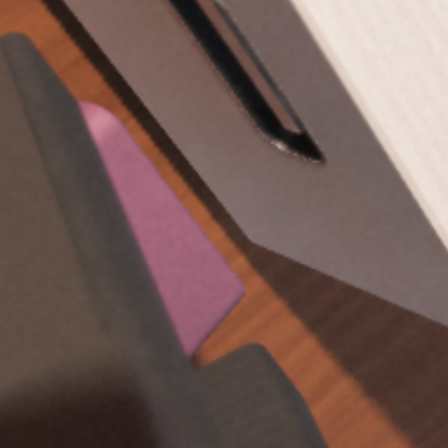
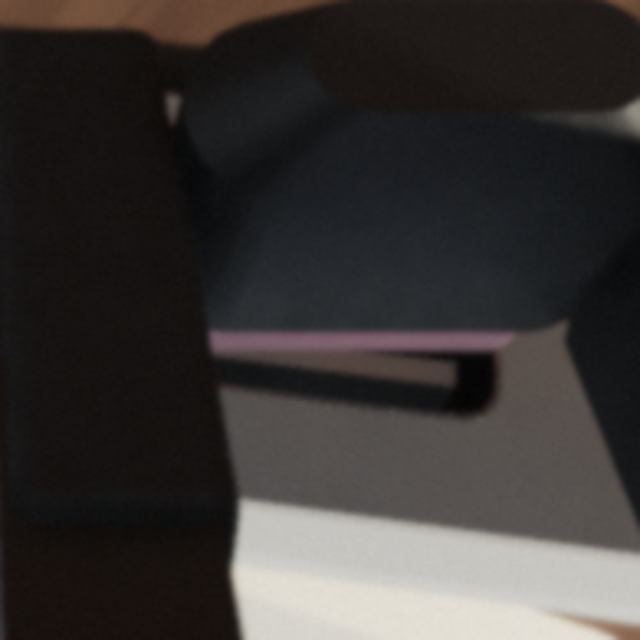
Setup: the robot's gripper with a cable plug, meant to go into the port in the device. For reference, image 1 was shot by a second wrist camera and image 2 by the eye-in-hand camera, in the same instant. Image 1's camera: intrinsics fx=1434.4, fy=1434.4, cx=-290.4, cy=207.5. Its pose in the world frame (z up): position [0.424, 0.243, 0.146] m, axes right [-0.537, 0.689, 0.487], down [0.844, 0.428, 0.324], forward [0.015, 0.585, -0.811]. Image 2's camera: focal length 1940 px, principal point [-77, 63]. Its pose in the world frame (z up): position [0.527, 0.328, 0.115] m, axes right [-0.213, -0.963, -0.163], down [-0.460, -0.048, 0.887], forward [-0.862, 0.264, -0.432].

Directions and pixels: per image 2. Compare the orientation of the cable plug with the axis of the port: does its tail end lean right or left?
right
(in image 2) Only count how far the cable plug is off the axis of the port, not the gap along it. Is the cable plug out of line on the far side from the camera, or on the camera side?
On the camera side, 1 mm.
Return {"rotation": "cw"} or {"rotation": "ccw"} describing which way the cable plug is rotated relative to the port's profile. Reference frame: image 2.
{"rotation": "ccw"}
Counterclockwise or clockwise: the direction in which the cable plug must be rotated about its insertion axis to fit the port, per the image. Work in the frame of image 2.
clockwise
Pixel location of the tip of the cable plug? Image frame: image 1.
[163, 199]
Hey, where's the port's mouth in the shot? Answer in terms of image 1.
[243, 74]
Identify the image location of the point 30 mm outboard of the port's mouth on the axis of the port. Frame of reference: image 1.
[20, 367]
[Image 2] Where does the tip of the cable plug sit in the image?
[333, 309]
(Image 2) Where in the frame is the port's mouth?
[321, 354]
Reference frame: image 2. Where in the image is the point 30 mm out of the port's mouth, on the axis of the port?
[366, 187]
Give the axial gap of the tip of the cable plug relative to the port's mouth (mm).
12 mm
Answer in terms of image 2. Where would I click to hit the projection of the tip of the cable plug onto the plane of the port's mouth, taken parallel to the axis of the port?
[317, 368]
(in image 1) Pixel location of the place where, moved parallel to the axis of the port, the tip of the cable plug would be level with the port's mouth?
[254, 79]
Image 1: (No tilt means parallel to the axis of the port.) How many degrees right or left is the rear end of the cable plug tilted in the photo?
4° left.
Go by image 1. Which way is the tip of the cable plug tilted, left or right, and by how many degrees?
Right, 4 degrees
